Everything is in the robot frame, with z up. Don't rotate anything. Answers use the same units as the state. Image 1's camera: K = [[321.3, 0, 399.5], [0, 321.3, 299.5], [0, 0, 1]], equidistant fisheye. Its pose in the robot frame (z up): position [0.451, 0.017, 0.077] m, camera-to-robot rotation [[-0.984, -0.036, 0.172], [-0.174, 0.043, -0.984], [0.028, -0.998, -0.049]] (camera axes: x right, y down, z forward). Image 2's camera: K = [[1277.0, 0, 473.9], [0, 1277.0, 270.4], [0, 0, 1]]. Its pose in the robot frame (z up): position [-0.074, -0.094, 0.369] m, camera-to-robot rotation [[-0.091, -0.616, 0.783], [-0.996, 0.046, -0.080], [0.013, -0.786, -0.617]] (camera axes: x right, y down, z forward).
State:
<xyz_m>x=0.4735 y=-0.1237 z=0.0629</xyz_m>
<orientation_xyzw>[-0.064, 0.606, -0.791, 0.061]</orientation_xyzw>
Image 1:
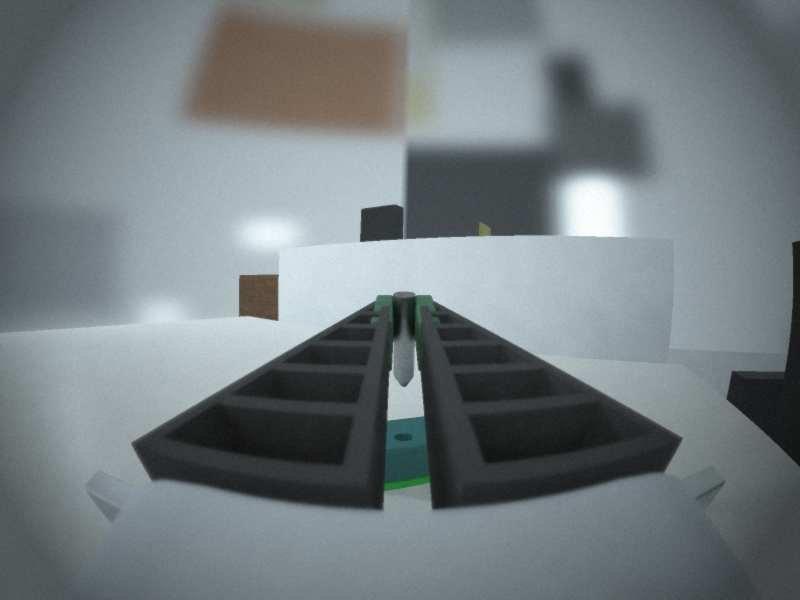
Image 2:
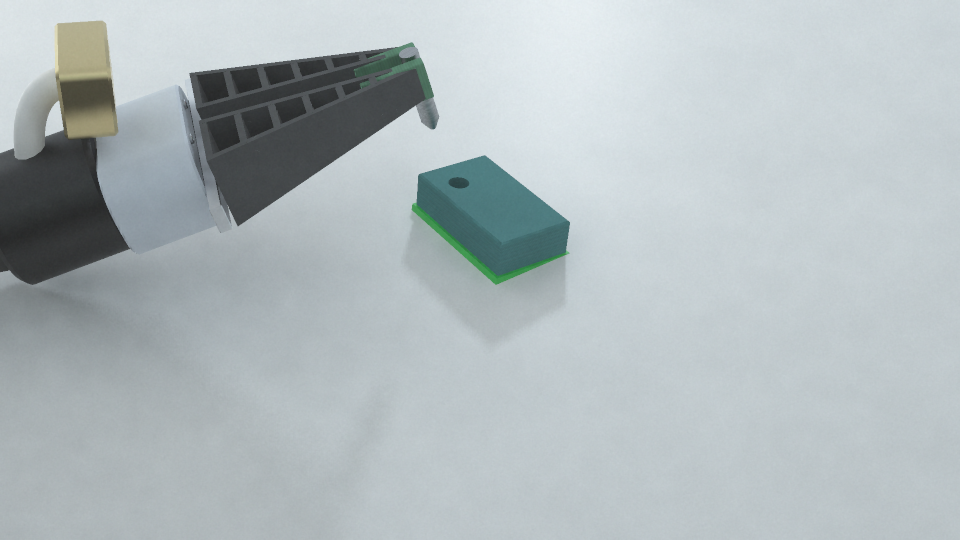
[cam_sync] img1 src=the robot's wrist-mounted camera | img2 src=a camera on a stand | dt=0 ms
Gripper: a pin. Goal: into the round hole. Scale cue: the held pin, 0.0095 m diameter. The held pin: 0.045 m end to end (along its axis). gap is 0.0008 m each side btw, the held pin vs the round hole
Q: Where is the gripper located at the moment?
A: x=0.4735 y=-0.1237 z=0.0629

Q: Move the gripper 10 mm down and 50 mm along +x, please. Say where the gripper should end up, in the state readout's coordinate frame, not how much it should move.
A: x=0.5235 y=-0.1237 z=0.0529
